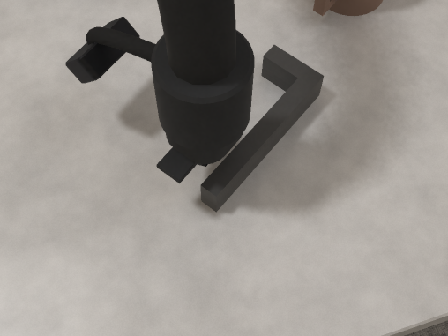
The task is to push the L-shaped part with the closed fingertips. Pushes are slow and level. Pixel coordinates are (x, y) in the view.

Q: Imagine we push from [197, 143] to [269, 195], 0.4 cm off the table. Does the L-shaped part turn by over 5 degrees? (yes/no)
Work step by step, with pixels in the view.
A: In the view, it goes mostly right.
The center of mass is at [268, 123]. Projected to the push's height, it's at [267, 129].
The push's line passes below the center of mass.
Pushing right, below the center of mass, turns it counterclockwise.
Answer: yes
